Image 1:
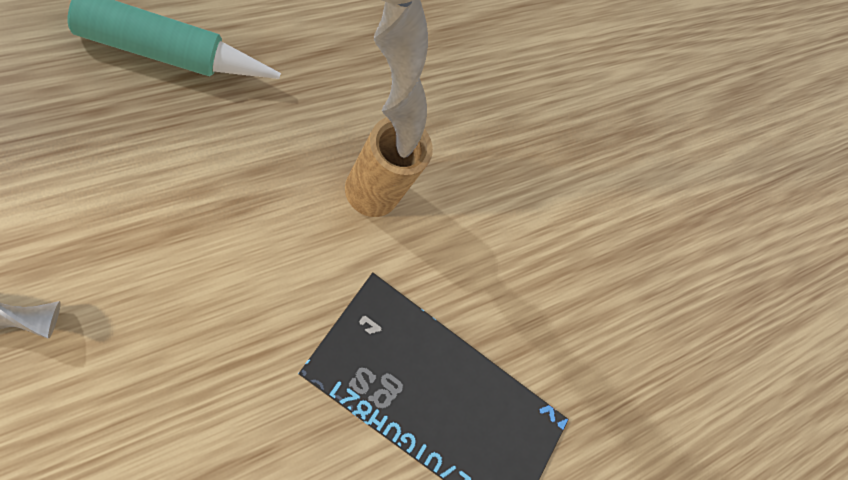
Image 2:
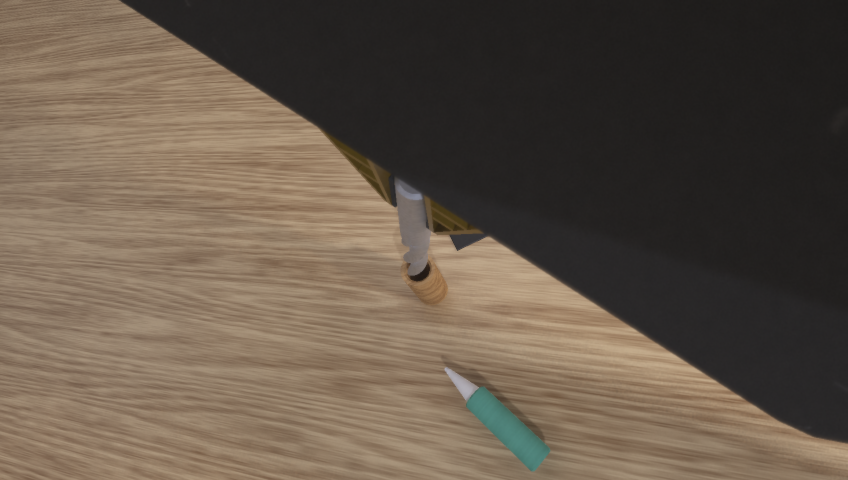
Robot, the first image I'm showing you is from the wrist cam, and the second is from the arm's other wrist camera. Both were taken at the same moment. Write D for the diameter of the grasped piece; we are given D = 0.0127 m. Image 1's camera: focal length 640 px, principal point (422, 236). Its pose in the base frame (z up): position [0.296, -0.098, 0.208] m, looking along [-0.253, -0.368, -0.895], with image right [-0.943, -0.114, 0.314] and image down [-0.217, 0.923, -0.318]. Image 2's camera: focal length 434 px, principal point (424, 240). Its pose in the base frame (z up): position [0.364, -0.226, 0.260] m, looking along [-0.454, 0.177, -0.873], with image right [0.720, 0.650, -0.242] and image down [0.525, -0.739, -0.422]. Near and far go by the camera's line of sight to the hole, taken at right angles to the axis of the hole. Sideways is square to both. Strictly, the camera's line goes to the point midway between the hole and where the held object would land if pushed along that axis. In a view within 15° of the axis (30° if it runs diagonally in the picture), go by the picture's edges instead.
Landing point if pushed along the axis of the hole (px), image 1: (402, 144)
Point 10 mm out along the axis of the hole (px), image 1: (411, 129)
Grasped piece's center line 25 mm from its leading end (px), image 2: (415, 256)
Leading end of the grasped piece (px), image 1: (405, 138)
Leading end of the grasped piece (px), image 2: (415, 266)
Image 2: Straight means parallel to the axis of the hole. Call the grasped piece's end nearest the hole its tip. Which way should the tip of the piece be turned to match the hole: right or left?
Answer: Right
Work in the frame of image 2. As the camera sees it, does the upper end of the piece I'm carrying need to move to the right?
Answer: No
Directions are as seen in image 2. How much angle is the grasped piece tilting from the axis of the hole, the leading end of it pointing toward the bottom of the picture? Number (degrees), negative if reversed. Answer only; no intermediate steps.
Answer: -10
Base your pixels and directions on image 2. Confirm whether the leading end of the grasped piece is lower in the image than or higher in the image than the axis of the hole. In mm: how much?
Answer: 0.1 mm higher
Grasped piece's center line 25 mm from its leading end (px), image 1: (403, 94)
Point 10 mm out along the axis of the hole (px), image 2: (412, 262)
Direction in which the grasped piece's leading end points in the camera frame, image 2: [-0.02, 0.27, 0.96]
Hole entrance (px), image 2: (417, 268)
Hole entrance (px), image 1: (401, 144)
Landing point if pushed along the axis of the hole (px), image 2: (417, 268)
